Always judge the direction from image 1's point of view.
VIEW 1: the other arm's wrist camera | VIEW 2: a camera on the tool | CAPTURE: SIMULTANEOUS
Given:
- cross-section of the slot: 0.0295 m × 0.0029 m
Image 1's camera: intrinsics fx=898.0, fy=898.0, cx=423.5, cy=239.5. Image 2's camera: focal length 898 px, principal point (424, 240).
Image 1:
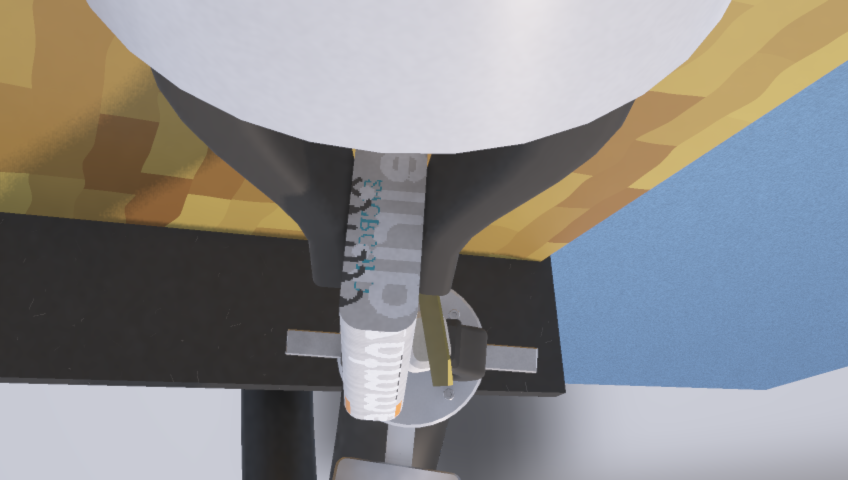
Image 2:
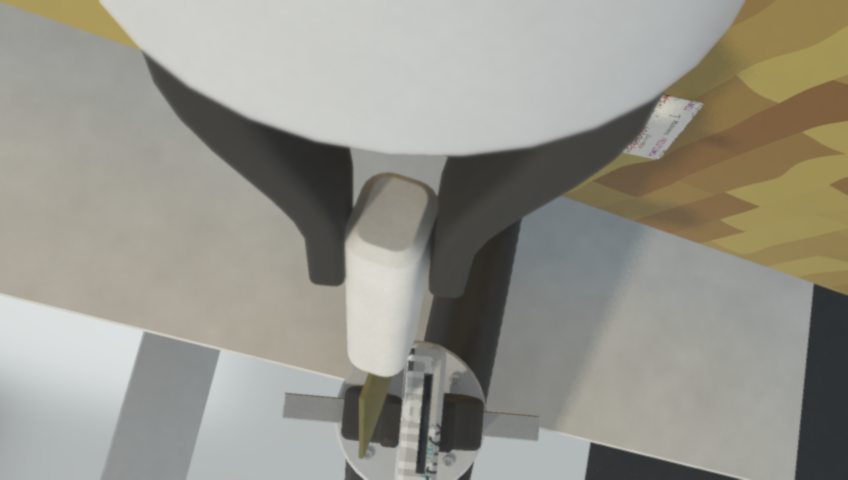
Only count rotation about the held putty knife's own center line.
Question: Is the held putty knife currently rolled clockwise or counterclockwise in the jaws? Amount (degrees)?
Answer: 14 degrees counterclockwise
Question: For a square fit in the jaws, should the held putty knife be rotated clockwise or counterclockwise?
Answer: Clockwise
